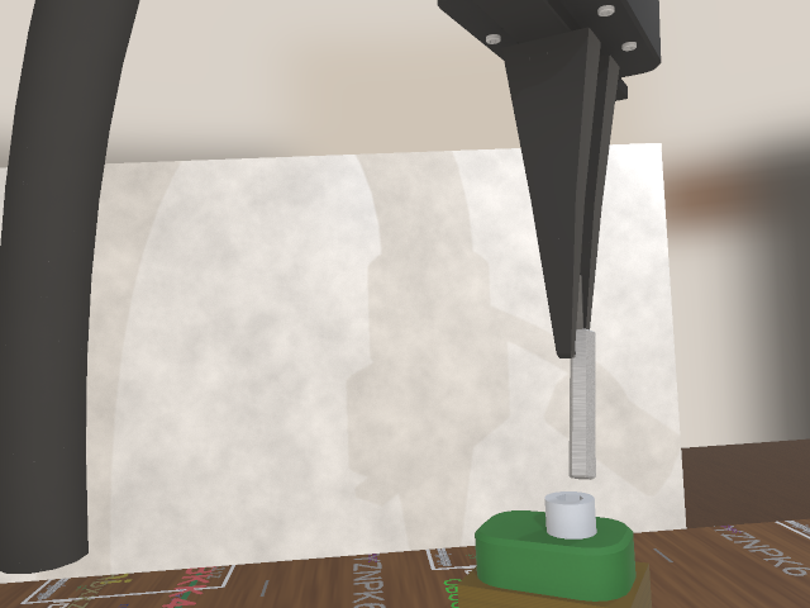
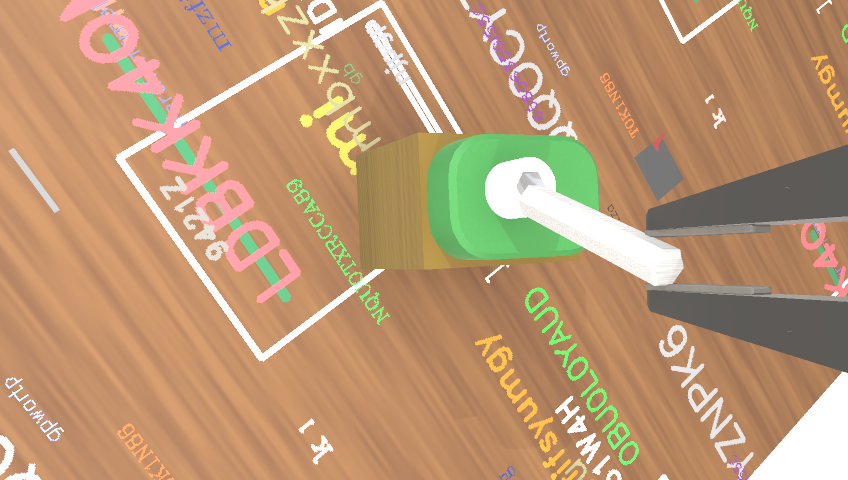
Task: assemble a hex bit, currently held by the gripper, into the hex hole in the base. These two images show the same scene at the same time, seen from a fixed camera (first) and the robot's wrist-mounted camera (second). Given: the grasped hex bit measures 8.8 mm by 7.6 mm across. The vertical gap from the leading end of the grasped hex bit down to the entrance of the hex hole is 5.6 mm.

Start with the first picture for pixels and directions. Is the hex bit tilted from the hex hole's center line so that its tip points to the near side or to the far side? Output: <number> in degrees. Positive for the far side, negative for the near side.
-20

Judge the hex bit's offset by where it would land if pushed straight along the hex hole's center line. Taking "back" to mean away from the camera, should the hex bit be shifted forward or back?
forward

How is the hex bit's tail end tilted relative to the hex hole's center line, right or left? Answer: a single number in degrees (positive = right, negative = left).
4

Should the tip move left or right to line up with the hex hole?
left

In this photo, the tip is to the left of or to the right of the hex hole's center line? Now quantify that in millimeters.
right, 4.4 mm
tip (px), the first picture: [582, 478]
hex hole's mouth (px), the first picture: [569, 497]
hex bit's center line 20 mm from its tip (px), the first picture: [582, 416]
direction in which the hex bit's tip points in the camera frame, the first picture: [-0.09, 0.94, -0.34]
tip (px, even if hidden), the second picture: [531, 199]
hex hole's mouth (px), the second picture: [531, 186]
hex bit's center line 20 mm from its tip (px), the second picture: [579, 223]
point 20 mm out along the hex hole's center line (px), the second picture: [577, 179]
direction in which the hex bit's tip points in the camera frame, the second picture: [-0.43, -0.32, 0.85]
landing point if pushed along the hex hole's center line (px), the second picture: [520, 201]
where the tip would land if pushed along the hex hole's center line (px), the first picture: [583, 495]
